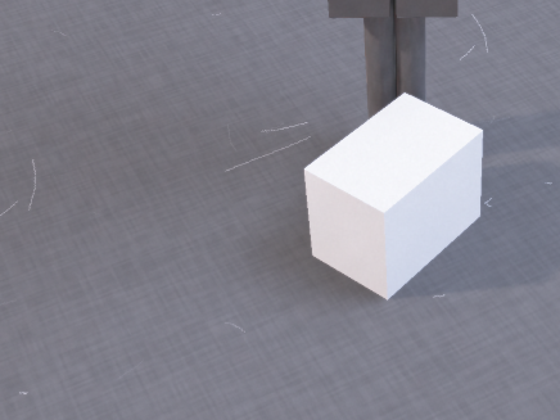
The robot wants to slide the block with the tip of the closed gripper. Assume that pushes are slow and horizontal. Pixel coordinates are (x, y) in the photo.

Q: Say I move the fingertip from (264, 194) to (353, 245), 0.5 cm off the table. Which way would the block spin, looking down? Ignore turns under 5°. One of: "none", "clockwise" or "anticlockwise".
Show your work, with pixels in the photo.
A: In the photo, it goes mostly right.
The center of mass is at (396, 193). Projected to the push's height, it's at (397, 224).
The push's line passes below the center of mass.
Pushing right, below the center of mass, turns it counterclockwise.
Answer: anticlockwise
